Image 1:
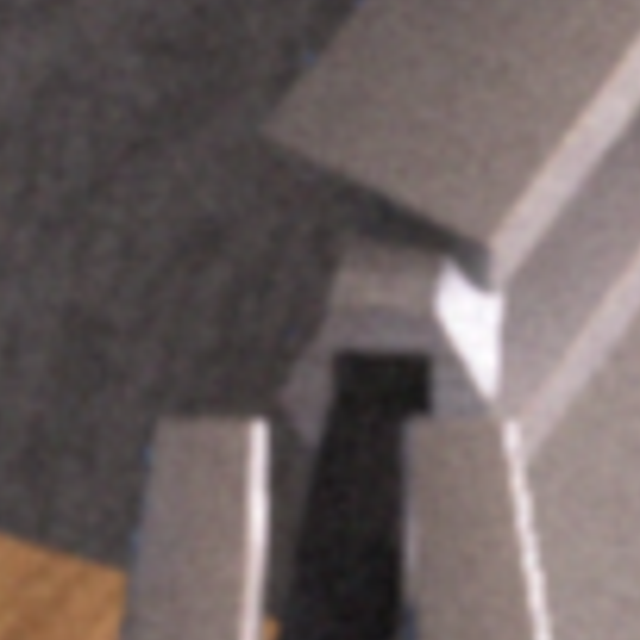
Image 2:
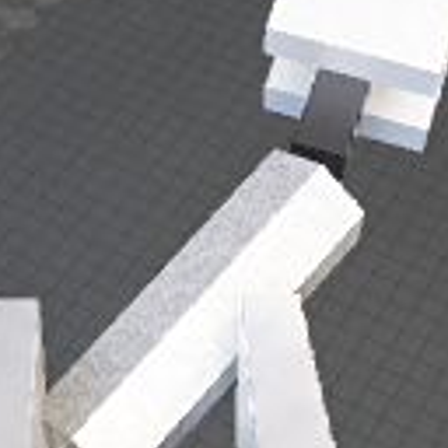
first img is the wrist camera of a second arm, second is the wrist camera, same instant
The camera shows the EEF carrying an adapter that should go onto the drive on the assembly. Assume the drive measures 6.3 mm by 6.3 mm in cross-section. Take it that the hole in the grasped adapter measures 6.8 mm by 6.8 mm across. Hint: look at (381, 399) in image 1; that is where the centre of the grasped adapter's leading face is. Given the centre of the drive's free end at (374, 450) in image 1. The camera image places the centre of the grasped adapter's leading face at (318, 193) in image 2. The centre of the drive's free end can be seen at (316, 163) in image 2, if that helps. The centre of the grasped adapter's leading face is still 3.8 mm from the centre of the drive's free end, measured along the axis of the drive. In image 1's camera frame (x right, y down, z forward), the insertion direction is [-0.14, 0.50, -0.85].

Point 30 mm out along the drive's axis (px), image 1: (423, 207)
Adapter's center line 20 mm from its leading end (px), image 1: (396, 330)
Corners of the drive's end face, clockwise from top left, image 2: (291, 141), (345, 156), (340, 184), (288, 169)
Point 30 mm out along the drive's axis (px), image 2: (238, 388)
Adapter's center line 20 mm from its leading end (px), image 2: (207, 315)
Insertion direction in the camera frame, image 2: [0.35, -0.81, 0.47]
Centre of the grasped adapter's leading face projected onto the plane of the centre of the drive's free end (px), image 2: (327, 166)
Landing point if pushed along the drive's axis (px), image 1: (374, 433)
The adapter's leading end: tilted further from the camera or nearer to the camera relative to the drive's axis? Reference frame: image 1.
Nearer
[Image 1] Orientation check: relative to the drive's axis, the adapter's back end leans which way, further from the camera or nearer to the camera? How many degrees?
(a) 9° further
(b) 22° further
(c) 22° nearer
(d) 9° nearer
b
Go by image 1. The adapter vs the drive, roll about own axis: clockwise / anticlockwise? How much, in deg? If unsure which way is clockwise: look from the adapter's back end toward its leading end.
2° clockwise
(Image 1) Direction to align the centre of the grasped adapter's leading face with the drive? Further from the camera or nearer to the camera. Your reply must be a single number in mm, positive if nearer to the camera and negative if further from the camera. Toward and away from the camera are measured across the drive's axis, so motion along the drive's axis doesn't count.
-1.4
